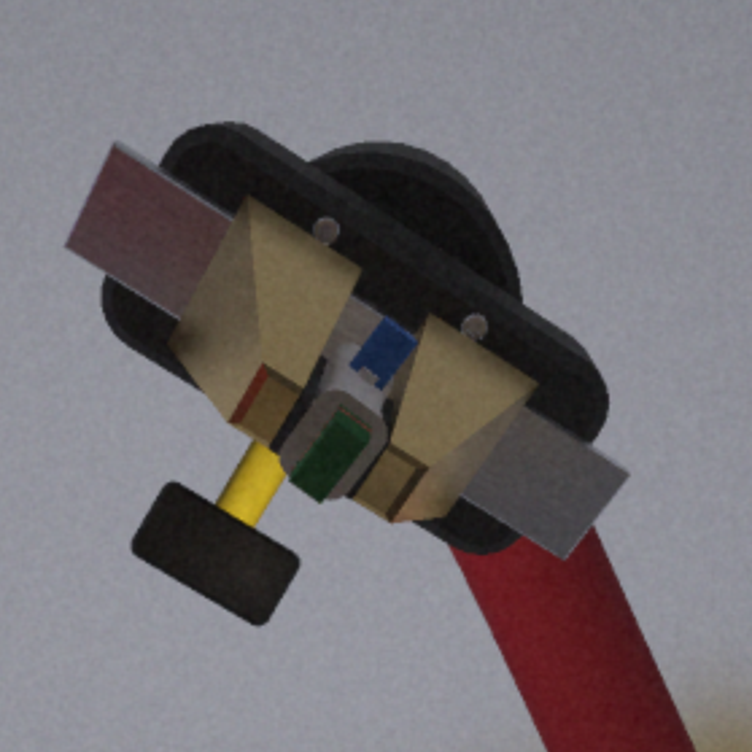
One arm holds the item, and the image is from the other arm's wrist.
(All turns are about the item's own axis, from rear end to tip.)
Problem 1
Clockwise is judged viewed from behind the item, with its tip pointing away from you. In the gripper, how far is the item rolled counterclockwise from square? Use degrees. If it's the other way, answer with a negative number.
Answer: 5

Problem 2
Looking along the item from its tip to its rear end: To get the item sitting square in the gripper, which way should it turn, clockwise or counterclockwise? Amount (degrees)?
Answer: 5° counterclockwise

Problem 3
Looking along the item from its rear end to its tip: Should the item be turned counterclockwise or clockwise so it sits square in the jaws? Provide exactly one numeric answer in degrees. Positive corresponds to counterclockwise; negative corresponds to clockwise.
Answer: -5
